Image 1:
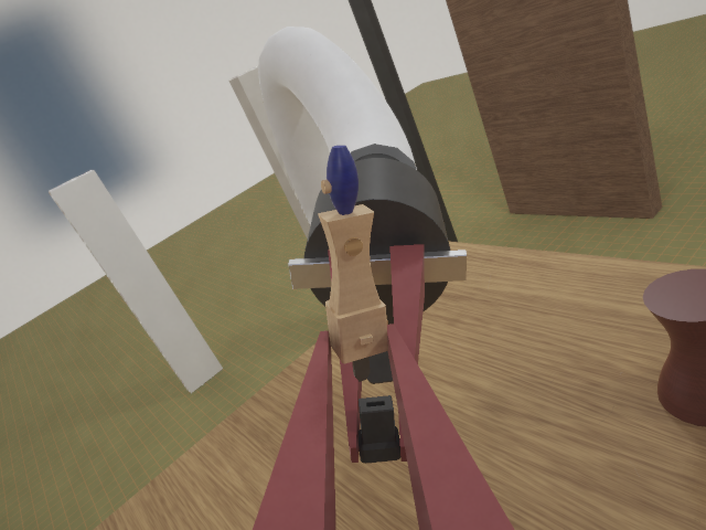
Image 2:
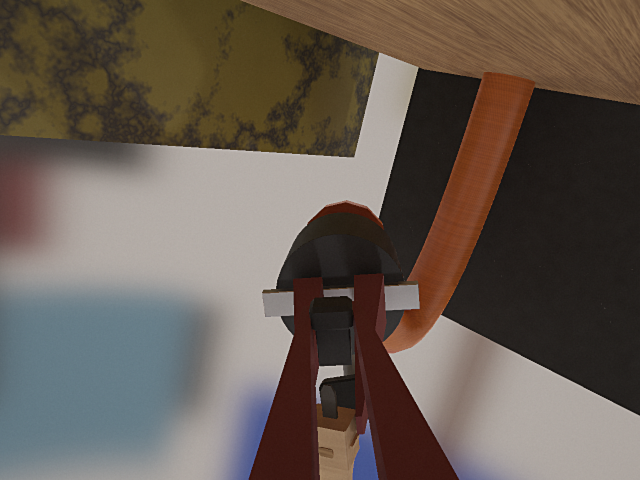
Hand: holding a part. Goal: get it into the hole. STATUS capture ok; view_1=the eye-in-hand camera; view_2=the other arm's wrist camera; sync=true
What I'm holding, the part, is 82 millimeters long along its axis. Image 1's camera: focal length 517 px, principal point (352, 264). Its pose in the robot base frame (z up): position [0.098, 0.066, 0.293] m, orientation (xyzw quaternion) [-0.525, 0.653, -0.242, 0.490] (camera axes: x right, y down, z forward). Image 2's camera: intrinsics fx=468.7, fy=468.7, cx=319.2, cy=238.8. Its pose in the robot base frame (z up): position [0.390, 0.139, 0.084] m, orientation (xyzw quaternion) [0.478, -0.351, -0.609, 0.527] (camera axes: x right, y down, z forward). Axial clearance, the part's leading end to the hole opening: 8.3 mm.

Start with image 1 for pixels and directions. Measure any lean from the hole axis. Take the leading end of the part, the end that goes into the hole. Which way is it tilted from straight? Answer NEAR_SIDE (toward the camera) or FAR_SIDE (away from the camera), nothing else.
NEAR_SIDE
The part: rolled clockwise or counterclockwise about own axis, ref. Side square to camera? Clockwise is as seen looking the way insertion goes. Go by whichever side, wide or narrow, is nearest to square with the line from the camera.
counterclockwise
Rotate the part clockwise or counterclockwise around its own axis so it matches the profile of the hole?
clockwise
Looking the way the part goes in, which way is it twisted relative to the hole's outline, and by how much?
Counterclockwise, 18.6°
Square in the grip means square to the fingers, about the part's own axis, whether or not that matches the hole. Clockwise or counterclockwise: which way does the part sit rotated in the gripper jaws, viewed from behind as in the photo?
Counterclockwise
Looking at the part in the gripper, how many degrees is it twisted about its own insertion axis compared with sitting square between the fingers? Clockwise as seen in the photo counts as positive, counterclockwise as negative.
-18.6°
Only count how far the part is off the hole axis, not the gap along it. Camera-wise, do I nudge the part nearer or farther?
nearer
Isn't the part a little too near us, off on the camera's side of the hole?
No
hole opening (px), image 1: (375, 403)
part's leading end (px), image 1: (362, 380)
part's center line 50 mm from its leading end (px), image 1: (349, 248)
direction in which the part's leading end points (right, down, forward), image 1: [0.09, 0.91, 0.40]
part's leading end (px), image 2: (327, 385)
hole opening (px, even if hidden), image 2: (335, 360)
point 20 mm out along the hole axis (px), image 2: (340, 405)
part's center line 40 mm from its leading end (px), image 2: (336, 474)
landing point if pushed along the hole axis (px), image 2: (325, 365)
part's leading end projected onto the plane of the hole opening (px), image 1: (364, 398)
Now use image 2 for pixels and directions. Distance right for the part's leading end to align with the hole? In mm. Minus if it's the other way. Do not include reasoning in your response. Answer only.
4.0
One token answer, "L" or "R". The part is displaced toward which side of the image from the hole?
L
